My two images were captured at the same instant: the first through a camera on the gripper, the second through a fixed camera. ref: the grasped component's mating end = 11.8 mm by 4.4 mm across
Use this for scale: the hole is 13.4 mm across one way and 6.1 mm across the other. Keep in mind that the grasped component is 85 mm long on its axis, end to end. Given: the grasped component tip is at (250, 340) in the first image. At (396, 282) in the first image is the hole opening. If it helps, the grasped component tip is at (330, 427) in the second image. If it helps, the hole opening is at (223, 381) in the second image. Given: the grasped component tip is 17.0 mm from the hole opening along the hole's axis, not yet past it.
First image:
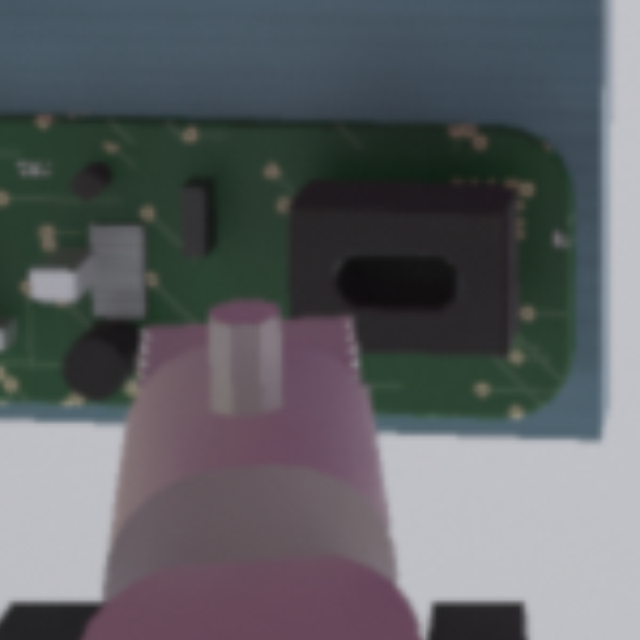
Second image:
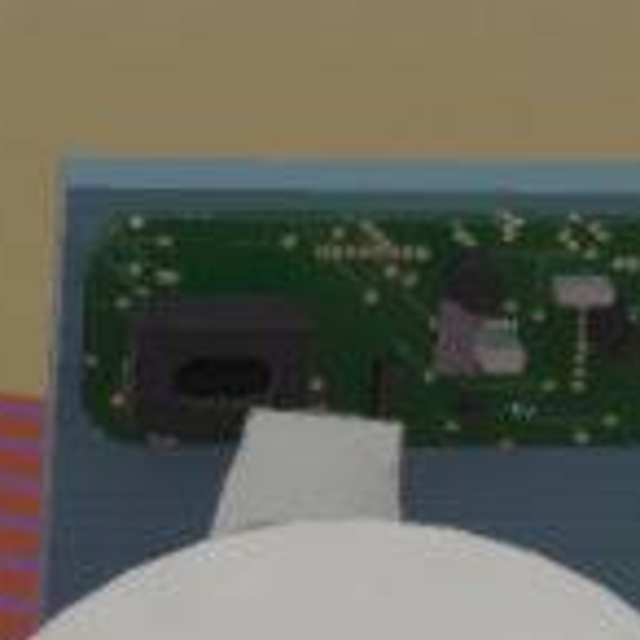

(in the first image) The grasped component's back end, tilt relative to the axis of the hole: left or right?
Right
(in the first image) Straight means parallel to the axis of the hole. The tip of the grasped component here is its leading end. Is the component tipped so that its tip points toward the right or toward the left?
Its tip points toward the left.
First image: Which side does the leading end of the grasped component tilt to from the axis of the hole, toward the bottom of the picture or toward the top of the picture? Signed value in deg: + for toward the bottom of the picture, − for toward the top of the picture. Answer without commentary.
-1
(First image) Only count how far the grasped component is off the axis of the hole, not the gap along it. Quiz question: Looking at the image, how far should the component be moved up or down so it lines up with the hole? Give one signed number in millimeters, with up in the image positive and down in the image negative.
+1.0 mm
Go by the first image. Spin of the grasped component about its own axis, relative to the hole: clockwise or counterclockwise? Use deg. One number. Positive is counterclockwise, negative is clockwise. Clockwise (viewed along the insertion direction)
0
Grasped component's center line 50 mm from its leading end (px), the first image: (251, 568)
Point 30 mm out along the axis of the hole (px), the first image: (338, 381)
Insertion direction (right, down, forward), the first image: [0.09, -0.17, 0.98]
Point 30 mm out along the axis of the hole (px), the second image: (254, 475)
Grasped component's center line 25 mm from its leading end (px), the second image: (311, 503)
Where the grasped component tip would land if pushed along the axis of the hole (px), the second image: (309, 375)
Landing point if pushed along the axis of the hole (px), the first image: (289, 288)
